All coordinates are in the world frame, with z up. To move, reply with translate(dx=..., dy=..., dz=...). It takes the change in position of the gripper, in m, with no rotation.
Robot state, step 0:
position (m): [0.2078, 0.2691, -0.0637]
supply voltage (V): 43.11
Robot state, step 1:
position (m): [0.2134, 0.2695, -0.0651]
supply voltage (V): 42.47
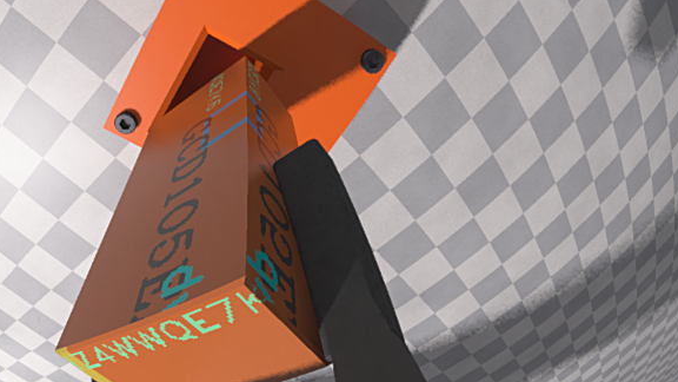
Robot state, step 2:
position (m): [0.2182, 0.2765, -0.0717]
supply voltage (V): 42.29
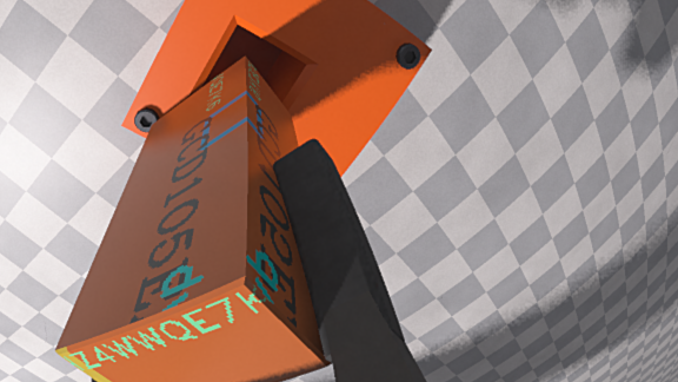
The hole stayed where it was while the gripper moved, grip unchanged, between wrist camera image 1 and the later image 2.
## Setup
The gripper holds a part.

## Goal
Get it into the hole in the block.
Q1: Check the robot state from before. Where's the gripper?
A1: [0.2182, 0.2765, -0.0717]
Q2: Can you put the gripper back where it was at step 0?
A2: translate(dx=-0.0104, dy=-0.0074, dz=0.0080)
